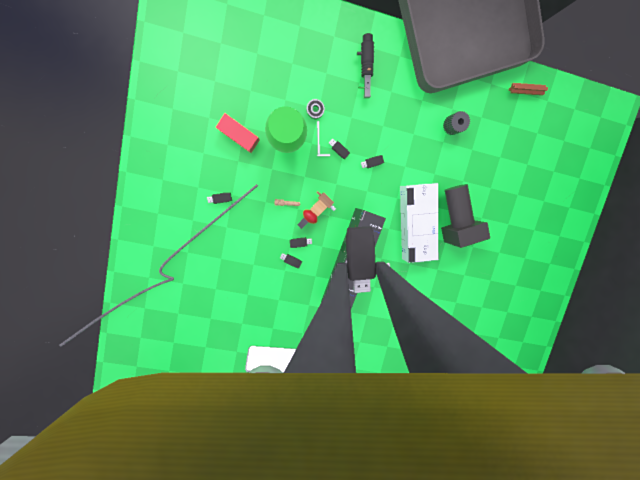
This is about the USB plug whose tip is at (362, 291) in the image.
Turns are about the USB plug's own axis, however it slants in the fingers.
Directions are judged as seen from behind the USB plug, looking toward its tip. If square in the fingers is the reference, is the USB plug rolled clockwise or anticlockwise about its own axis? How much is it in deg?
Anticlockwise, 8°
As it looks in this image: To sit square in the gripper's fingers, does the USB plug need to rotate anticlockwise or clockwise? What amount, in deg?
Clockwise, 8°
